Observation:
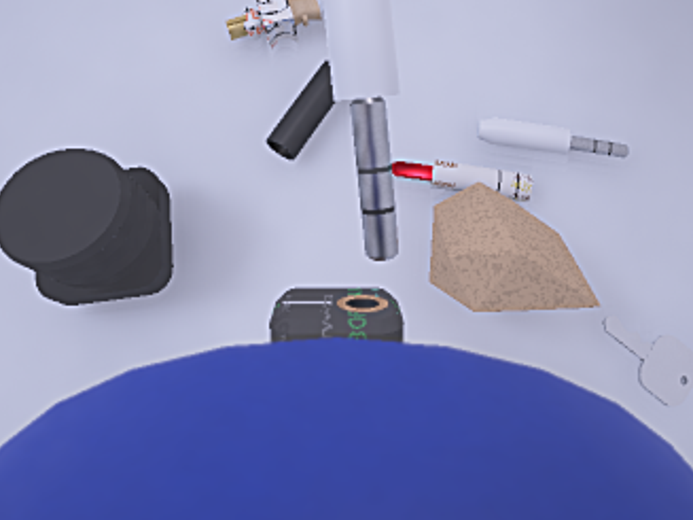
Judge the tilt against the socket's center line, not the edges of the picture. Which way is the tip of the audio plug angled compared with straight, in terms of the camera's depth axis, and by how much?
Away from the camera, 3.1°

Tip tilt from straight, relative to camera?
3.1° away from the camera.

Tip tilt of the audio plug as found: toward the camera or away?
As found, the tip is tilted 3.1° away from the camera.

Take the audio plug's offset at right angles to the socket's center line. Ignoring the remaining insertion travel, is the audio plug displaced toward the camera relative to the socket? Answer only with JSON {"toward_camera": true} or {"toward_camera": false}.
{"toward_camera": true}

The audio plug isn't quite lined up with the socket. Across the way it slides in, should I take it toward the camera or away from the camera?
away

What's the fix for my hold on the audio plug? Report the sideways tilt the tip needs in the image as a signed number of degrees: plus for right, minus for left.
-6.0°

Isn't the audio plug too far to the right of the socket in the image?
Yes

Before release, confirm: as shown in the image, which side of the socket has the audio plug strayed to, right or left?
Right
